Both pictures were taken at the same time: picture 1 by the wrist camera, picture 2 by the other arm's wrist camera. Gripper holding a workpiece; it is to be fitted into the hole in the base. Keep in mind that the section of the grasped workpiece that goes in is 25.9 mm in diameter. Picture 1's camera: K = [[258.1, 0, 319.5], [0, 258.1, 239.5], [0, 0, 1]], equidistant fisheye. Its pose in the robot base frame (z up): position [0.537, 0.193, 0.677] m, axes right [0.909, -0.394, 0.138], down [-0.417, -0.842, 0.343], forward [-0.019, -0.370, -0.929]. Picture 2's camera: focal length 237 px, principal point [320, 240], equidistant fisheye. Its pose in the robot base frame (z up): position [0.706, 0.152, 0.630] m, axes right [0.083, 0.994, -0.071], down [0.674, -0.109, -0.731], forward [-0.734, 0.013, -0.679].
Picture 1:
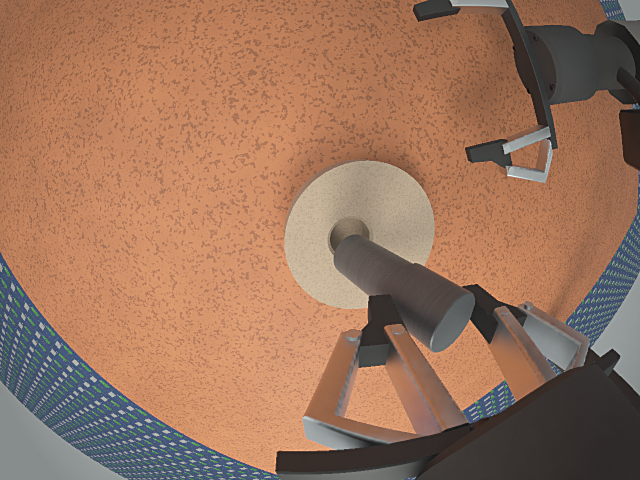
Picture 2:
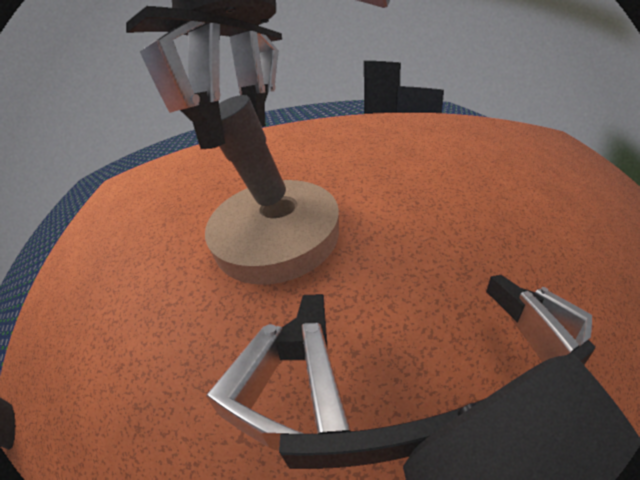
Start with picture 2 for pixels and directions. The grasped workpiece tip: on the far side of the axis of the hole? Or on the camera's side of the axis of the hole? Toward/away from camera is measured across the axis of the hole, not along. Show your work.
Picture 2: tip at [270, 192], hole at [278, 206]
Picture 1: tip at [352, 254], hole at [350, 239]
Let g be the gap along the axis, d the offset away from picture 2's camera, and s the offset to the right in picture 2
s ≈ -3.8 mm
In picture 2 it looks 12.0 mm out along the axis: 0.84 g + 0.55 d + 0.01 s = 12.0
In picture 1 it looks -5.0 mm across the axis (right is positive): -1.0 d + 0.03 s = -5.0
Solving: g = 11.1 mm, d = 4.9 mm
=> far side

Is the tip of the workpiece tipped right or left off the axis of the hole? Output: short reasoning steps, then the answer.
Tip at [270, 192]
50 mm back along its center line: [243, 143]
If it were straight, that would be at [257, 130]
The difference has a component of 14.8 px left
At about 1.53 px/mm, that's 14.8 / 1.53 = 9.7 mm
Its tail end leans asin(9.7 / 50) = 11° that way, so its tip points right
=> right

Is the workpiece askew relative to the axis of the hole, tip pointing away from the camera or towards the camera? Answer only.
away
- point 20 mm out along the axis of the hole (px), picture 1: [359, 251]
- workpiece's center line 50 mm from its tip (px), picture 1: [410, 293]
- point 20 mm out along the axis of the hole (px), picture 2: [273, 184]
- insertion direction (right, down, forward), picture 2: [0.07, 0.73, 0.68]
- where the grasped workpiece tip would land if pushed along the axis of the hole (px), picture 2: [272, 204]
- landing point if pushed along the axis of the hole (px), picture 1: [347, 247]
